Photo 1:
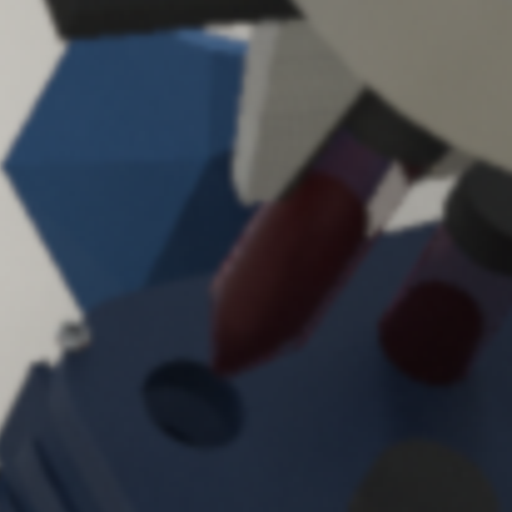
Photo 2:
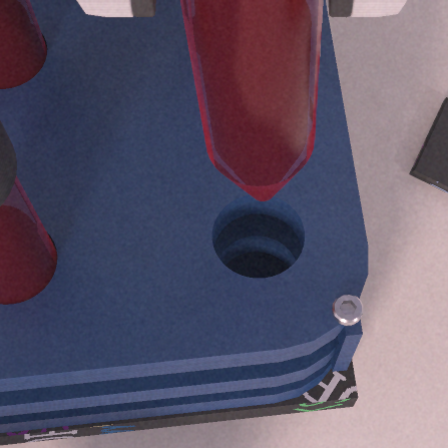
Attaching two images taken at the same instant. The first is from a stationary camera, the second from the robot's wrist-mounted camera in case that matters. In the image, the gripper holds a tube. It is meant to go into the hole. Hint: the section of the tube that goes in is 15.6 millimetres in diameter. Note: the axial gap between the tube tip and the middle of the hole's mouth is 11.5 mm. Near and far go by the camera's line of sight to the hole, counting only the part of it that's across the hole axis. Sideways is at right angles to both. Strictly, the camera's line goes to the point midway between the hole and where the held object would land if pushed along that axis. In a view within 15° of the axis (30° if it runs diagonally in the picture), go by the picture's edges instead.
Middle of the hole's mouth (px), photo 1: (194, 403)
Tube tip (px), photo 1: (222, 368)
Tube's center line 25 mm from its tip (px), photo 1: (293, 260)
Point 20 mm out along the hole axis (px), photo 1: (241, 320)
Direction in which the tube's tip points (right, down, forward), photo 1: [-0.30, 0.53, 0.79]
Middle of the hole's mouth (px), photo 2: (258, 235)
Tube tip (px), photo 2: (263, 190)
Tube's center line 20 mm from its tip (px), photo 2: (258, 111)
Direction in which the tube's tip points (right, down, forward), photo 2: [0.05, 0.28, 0.96]
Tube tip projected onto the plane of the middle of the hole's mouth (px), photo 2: (261, 225)
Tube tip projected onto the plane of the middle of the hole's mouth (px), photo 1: (196, 415)
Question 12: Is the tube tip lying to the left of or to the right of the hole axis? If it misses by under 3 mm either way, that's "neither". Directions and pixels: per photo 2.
neither
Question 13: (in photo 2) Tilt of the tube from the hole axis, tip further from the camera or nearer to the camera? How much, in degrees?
0 deg
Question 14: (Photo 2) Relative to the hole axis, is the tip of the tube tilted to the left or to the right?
Right
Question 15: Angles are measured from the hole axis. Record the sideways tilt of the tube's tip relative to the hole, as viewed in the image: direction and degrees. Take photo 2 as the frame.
Right, 3°
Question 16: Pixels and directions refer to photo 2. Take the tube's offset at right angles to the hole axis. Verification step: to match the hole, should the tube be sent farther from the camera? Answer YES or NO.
NO
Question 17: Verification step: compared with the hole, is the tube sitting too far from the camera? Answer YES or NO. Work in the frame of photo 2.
YES
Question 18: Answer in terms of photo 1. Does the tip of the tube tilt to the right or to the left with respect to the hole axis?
Left
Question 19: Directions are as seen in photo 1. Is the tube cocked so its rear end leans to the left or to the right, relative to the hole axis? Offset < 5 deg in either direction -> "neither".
neither
